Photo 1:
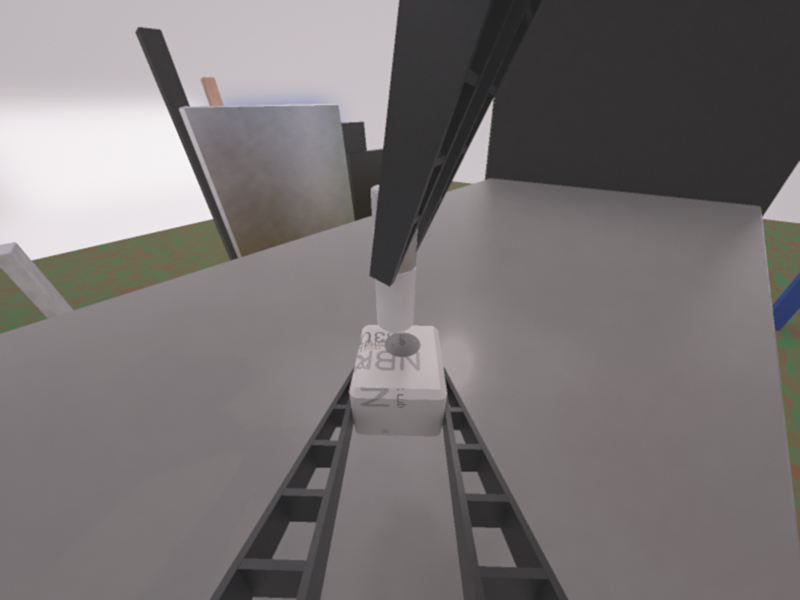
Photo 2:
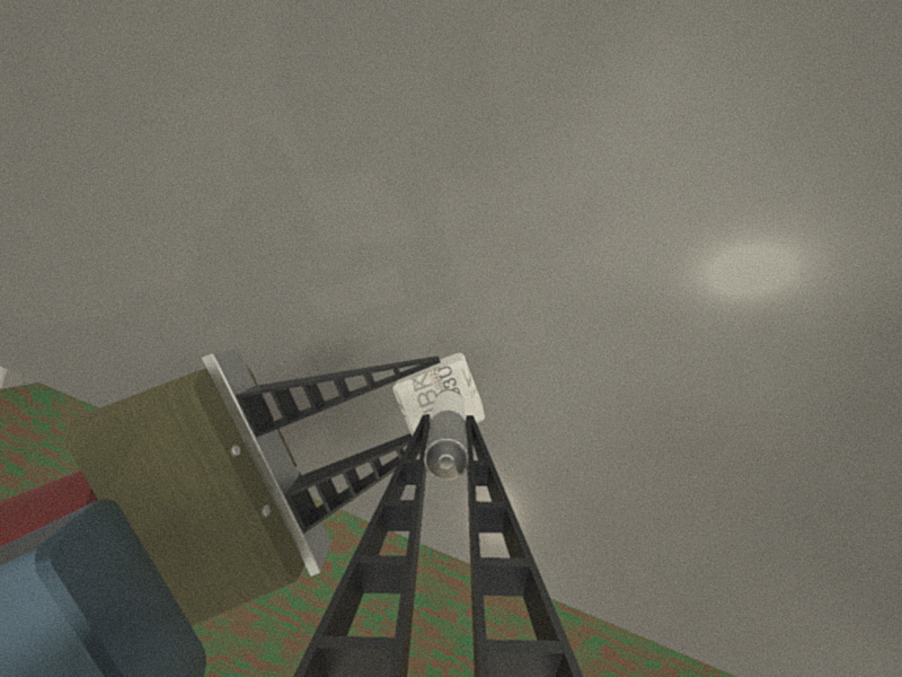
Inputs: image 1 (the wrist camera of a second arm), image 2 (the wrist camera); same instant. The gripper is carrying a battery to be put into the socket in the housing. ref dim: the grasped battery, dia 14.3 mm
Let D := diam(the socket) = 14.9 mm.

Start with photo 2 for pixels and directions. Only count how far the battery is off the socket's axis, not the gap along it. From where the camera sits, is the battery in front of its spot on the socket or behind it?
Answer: in front

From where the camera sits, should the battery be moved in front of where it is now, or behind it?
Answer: behind
